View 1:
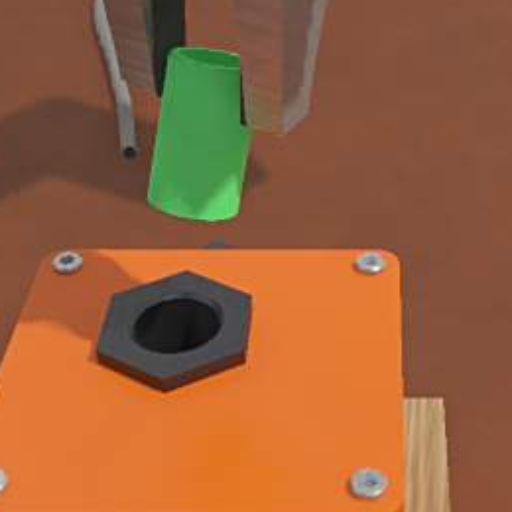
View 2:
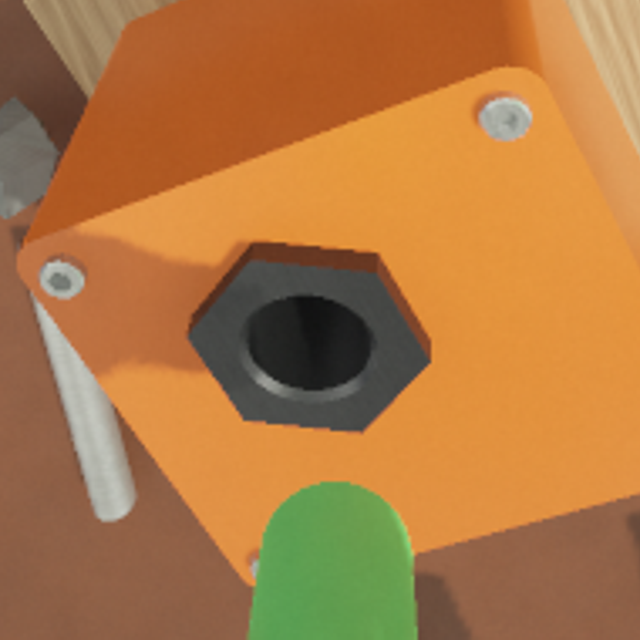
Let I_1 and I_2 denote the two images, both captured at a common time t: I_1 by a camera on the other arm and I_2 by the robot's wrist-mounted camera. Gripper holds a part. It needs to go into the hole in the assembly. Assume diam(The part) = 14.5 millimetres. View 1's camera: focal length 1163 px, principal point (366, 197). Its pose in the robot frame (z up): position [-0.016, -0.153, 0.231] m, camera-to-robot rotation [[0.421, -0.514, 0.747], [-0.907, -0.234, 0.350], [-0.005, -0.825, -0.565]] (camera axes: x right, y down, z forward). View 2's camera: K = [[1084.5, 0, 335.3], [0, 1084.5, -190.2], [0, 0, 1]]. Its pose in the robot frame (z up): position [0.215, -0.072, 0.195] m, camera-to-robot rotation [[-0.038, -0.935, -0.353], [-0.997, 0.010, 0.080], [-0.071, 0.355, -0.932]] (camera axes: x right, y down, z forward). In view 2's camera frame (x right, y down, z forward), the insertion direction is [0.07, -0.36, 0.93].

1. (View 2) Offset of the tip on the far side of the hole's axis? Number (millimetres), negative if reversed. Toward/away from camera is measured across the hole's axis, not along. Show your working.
View 2: tip at (335, 557), hole at (307, 349)
View 1: tip at (192, 203), hole at (175, 321)
Let g be the gap along the axis, d the offset away from view 2's camera, and s the offset to the right in view 2
s ≈ 5.0 mm
In view 2 it looks 17.2 mm out along the axis: 0.74 g + 0.67 d - 0.02 s = 17.2
In view 1 it looks 18.2 mm out along the axis: 0.77 g - 0.46 d - 0.44 s = 18.2
Solving: g = 25.3 mm, d = -2.1 mm
Answer: -2.1
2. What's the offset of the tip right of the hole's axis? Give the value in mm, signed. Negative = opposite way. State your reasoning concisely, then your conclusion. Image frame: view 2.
Tip at (335, 557), hole at (307, 349)
Gap along the axis ≈ 25.3 mm
Pushed straight in, it lands at (351, 341)
Its miss has a component of 42.3 px right
Scale that way ≈ 8.52 px/mm
Offset = 42.3 / 8.52 = 5.0 mm
Answer: 5.0
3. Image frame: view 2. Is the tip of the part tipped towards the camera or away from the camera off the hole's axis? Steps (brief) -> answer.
If it were straight, the part would be seen about 56° from end-on
It's seen about 34° from end-on
Its rear end leans 56 - 34 = 22° towards the camera, so its tip points away from the camera
Answer: away
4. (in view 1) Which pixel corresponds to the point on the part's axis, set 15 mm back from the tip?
(207, 114)
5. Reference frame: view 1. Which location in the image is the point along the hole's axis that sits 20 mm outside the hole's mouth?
(164, 227)
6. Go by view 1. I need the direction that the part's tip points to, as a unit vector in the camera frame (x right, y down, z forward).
[-0.20, 0.94, 0.28]
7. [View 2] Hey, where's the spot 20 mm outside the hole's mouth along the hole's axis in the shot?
(289, 512)
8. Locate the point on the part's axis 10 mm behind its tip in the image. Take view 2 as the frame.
(332, 636)
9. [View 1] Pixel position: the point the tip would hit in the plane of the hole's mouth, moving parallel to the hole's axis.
(205, 324)
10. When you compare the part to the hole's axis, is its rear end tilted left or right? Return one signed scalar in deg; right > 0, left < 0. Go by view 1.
15
